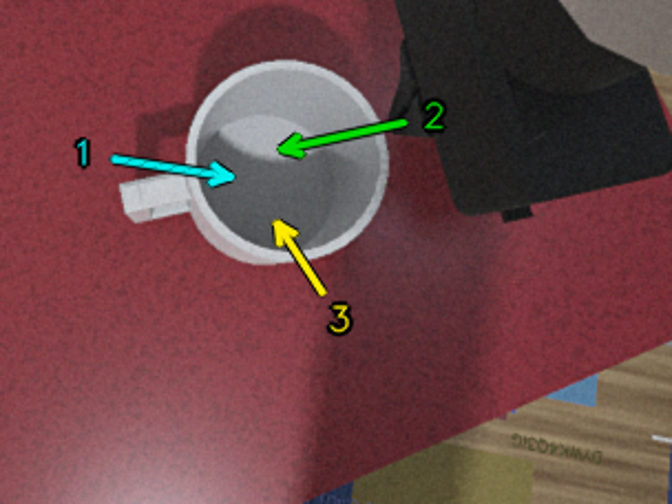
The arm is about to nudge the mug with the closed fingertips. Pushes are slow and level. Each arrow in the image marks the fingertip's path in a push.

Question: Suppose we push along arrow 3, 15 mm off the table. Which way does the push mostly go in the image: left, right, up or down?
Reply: up

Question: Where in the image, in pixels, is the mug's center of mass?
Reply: [258, 178]

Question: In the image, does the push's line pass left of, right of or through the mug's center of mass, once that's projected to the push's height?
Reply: Through it

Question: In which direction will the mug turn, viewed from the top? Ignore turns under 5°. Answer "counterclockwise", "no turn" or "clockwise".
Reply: no turn
